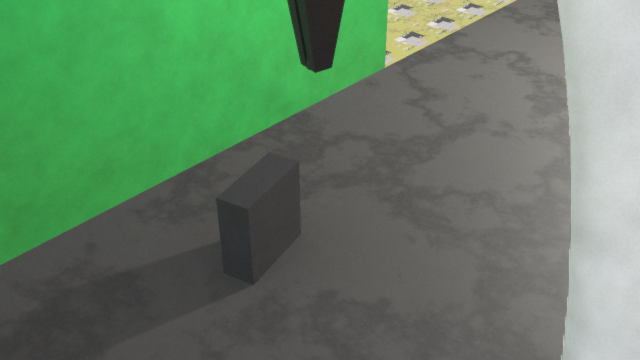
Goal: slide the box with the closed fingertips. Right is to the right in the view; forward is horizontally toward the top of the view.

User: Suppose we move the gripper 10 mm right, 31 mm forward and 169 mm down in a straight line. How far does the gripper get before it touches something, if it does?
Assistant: All the way
